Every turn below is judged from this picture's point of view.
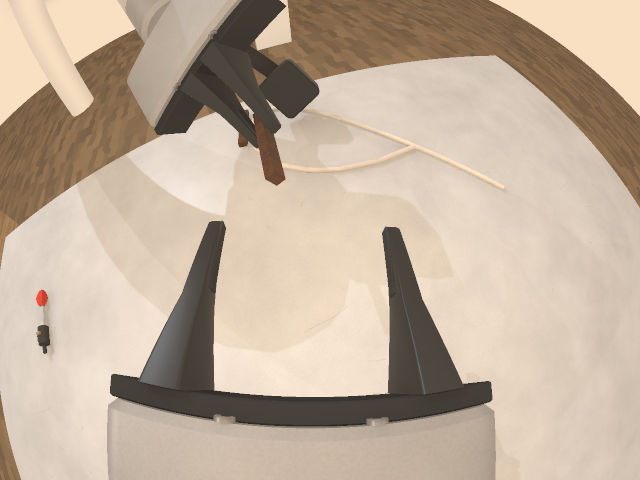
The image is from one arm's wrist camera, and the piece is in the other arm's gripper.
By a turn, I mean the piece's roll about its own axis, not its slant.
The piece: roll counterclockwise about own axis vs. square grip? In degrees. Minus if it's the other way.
-7
